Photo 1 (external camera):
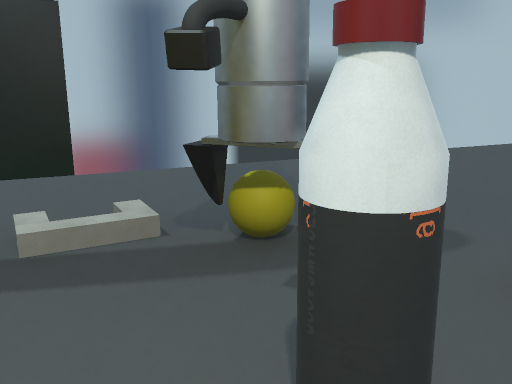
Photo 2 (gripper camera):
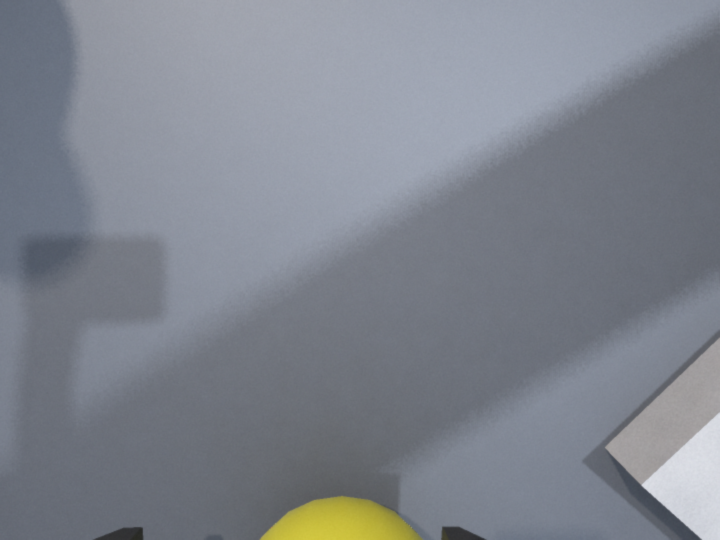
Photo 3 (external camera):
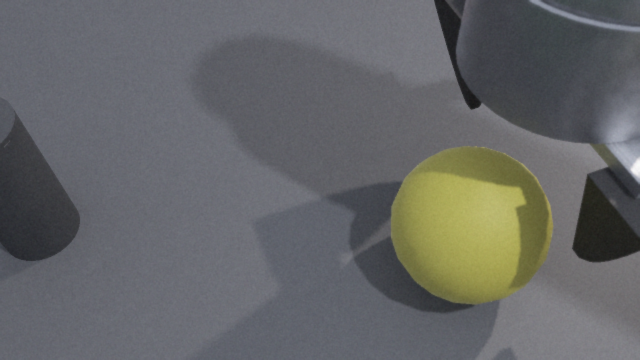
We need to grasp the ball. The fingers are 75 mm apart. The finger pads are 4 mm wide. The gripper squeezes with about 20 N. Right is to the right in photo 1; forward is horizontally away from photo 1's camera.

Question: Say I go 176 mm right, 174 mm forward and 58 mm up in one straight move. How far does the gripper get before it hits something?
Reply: About 10 mm
